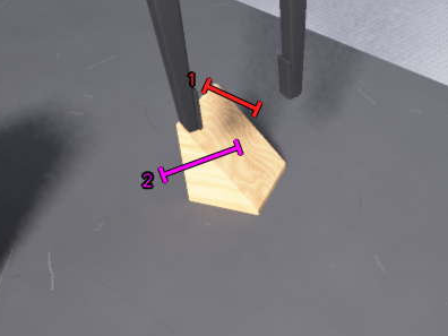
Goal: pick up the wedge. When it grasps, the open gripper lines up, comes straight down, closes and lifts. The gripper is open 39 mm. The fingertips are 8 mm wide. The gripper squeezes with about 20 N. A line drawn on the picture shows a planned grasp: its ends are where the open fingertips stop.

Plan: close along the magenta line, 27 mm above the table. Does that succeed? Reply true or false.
false
